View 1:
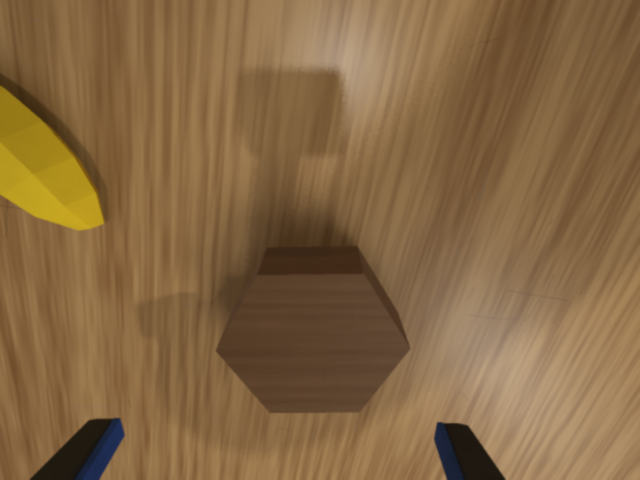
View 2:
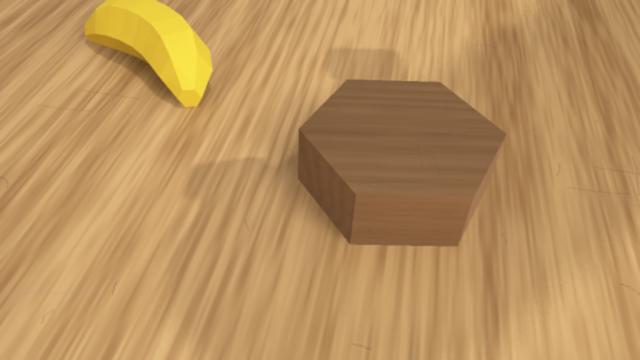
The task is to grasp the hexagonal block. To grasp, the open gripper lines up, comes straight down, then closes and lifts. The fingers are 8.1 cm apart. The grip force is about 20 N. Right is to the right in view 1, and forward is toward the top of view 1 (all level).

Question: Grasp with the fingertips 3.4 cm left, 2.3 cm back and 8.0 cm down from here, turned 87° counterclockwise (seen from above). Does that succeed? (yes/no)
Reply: no
